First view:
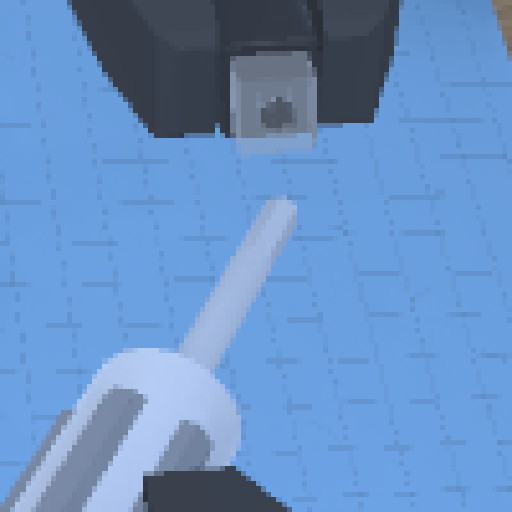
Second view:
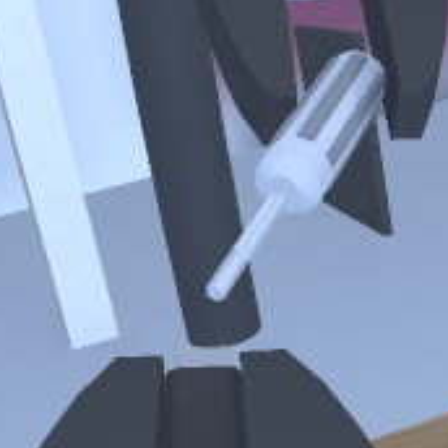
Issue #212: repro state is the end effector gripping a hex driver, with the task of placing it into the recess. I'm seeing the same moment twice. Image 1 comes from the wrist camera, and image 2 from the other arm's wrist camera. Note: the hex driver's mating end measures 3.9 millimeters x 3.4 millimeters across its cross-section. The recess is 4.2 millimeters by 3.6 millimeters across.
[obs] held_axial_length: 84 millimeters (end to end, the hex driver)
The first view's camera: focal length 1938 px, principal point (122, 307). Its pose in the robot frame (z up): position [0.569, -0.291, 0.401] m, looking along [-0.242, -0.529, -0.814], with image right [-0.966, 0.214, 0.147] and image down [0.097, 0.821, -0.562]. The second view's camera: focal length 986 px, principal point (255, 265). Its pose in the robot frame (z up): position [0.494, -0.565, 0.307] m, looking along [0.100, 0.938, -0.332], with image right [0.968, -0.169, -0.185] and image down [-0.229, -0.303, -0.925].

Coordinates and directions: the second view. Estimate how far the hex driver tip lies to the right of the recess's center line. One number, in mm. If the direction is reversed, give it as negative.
2.4
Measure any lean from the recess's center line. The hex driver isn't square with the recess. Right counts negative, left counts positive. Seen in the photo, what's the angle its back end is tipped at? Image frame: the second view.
-26°
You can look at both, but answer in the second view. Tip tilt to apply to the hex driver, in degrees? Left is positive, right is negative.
-26°
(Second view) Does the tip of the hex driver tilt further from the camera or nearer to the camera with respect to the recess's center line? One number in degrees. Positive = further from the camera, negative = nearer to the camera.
1
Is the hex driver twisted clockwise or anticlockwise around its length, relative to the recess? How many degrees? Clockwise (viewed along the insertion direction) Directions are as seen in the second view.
Can't tell exactly from this view: somewhere between 26° clockwise and 10° anticlockwise. I'd look again from closer, or from another side.
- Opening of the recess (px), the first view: (277, 116)
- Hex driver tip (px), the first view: (282, 210)
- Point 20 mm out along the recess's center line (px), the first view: (307, 214)
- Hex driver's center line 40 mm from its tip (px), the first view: (148, 443)
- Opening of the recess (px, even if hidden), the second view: (203, 367)
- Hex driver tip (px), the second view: (214, 293)
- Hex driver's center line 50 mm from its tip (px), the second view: (311, 148)
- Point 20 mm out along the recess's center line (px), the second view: (201, 287)
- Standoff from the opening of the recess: 18.5 mm
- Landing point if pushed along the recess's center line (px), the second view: (217, 368)
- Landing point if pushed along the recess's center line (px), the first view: (256, 120)
